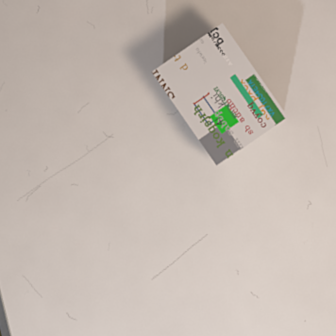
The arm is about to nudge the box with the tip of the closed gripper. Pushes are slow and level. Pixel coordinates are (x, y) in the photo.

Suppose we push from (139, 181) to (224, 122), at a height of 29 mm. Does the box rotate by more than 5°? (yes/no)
yes
